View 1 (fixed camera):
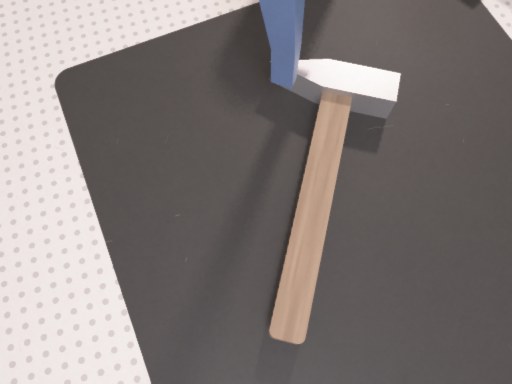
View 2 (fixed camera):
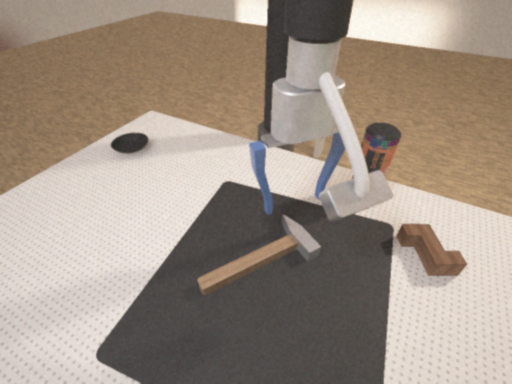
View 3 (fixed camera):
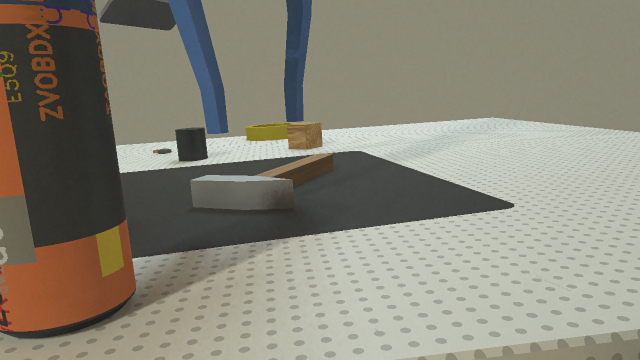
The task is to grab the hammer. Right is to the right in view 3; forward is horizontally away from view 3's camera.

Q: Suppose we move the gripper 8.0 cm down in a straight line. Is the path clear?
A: No
